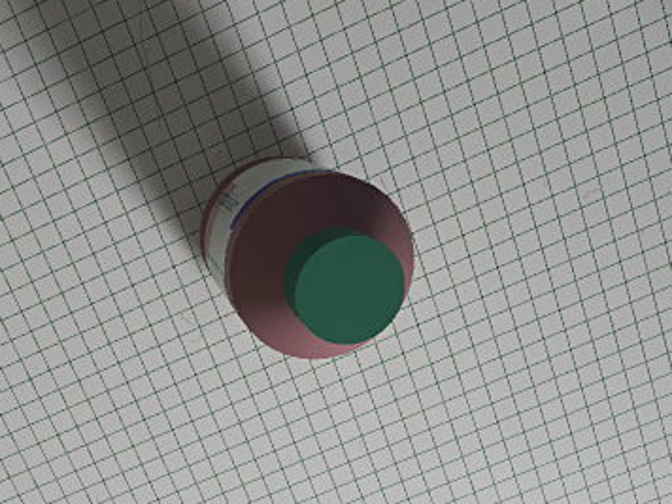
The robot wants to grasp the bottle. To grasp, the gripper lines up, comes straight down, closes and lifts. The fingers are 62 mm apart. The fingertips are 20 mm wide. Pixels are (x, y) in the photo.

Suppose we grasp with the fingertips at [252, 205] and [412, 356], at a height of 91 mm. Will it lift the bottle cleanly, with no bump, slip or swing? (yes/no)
yes
